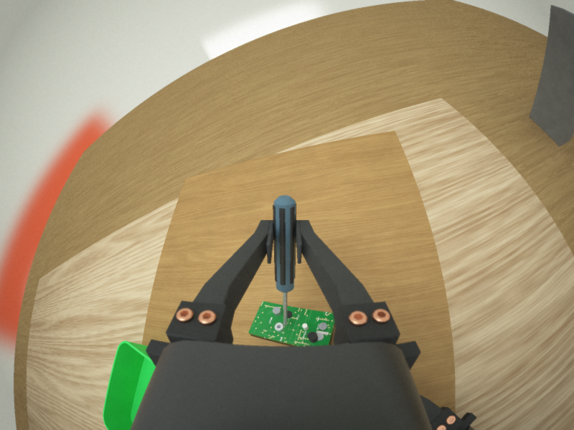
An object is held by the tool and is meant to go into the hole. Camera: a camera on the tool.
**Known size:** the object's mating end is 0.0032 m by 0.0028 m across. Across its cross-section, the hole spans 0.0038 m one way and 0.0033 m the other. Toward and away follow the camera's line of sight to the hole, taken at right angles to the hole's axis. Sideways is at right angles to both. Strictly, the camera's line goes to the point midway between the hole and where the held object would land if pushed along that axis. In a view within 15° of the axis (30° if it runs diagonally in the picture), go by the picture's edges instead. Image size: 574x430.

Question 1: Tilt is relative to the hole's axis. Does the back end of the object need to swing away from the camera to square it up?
No

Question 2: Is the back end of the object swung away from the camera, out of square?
Yes

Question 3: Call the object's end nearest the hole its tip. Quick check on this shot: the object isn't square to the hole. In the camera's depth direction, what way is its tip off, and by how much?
Toward the camera, 8°

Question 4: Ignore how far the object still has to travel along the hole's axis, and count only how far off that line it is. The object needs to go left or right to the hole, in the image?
Left

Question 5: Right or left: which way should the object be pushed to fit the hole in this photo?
It should be pushed to the left.

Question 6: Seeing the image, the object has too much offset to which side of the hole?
The right

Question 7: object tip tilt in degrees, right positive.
-21

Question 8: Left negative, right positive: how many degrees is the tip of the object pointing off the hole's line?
-21°
